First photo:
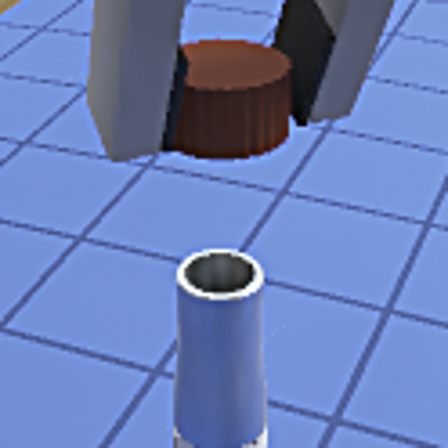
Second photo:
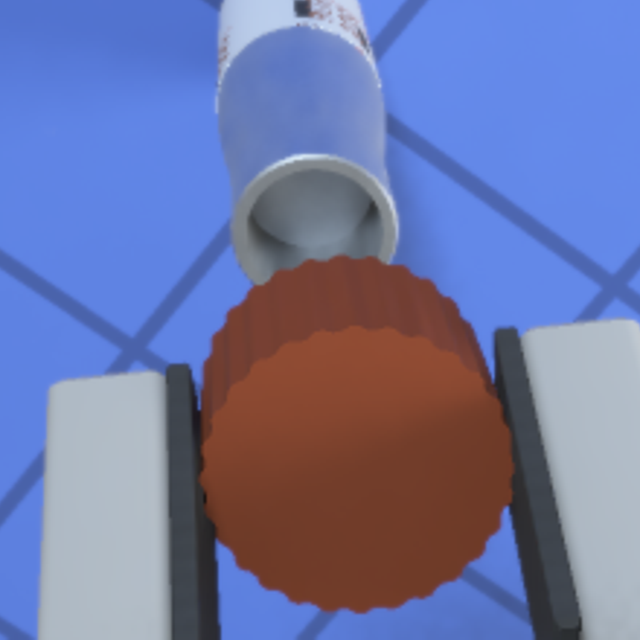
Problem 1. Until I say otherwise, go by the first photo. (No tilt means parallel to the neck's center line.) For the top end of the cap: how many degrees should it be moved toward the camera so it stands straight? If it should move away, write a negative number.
+2°
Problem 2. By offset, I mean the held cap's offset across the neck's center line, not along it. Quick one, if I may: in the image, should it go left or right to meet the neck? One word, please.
left
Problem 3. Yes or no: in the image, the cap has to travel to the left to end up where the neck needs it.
Yes
